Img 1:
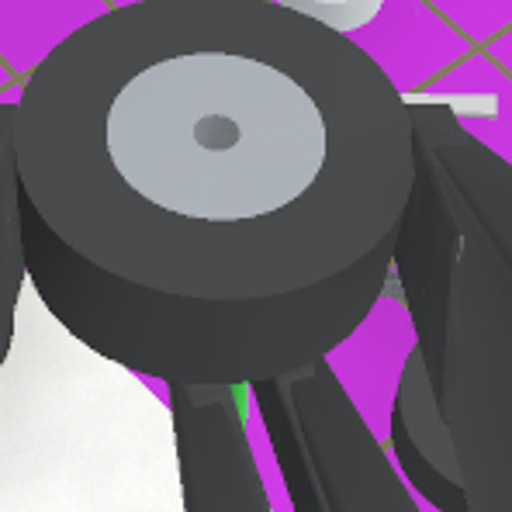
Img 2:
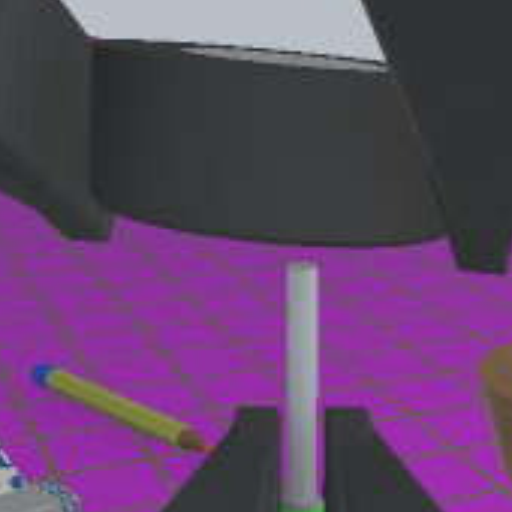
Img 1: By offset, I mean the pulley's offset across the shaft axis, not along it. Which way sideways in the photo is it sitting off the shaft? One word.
left
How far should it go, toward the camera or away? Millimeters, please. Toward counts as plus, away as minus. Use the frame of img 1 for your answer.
-2.1 mm
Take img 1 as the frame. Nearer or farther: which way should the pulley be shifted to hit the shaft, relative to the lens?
Farther
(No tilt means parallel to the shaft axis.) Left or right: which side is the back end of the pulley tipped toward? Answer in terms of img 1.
Right
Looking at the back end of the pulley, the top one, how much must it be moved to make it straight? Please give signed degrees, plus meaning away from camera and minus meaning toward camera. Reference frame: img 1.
-5.8°
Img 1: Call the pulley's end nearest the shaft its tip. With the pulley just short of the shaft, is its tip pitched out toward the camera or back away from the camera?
Out toward the camera
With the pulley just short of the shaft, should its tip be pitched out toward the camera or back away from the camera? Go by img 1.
Back away from the camera
